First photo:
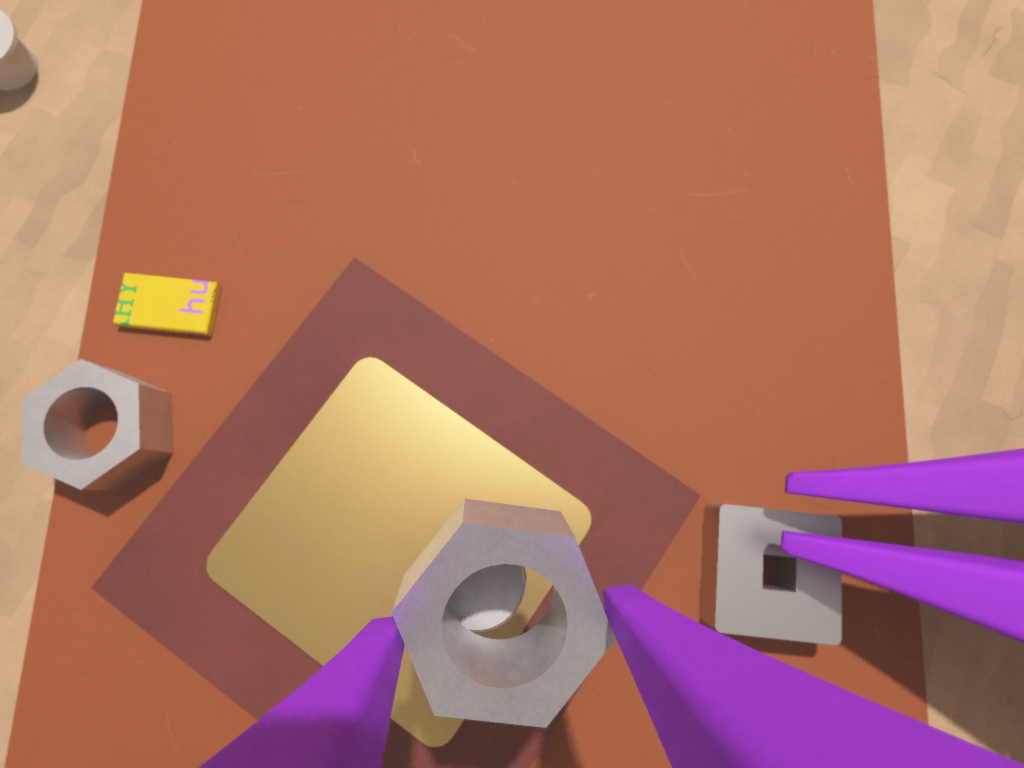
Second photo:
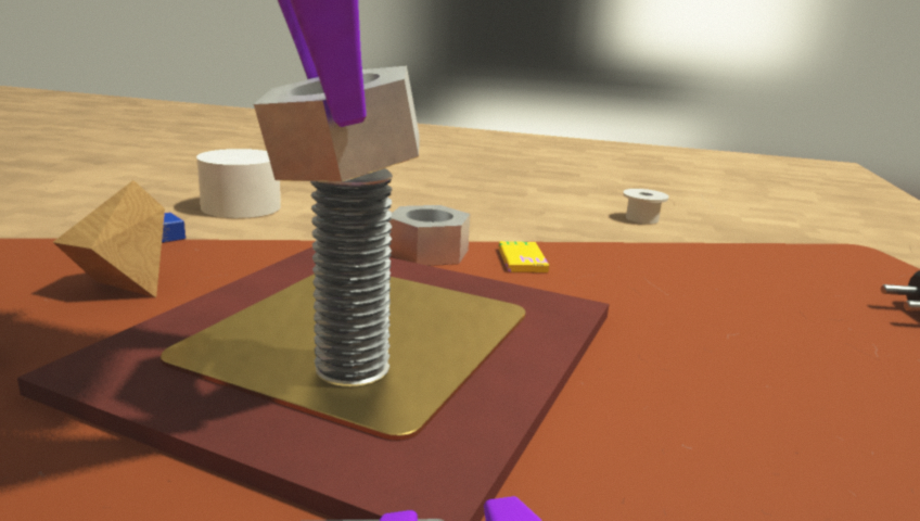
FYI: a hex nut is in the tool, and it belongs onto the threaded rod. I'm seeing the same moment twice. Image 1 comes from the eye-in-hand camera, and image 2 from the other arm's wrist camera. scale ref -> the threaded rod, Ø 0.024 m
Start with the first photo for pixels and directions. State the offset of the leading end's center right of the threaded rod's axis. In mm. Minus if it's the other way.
6
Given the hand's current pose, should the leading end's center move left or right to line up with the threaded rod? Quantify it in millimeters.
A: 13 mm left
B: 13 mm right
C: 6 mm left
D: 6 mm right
C
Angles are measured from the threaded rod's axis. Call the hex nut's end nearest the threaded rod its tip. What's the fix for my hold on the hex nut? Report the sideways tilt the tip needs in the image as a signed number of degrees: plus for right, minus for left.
3°
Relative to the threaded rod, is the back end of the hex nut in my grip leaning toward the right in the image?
Yes
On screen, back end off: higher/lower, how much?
Lower, 13°
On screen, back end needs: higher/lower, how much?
Higher, 13°
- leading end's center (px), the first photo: (500, 586)
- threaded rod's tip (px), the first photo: (477, 581)
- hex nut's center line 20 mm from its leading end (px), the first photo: (504, 625)
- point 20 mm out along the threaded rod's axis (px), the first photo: (472, 596)
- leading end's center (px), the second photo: (351, 157)
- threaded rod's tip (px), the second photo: (351, 171)
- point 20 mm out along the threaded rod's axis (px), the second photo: (351, 100)
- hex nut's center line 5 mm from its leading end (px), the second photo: (347, 140)
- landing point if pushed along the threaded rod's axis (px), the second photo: (351, 175)
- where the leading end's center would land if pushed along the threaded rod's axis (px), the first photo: (500, 583)
